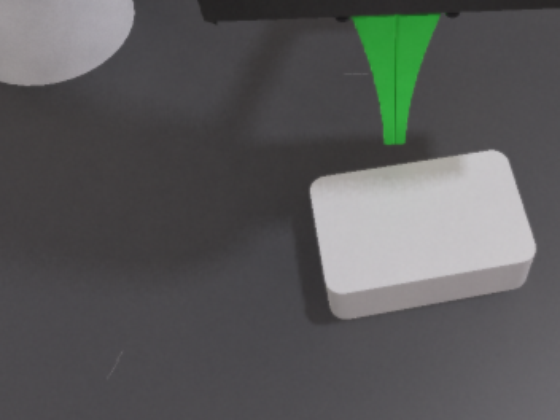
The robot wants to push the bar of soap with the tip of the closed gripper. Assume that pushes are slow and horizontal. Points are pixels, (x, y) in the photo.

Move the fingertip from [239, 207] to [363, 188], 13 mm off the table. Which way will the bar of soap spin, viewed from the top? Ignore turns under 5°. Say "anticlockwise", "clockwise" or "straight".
clockwise
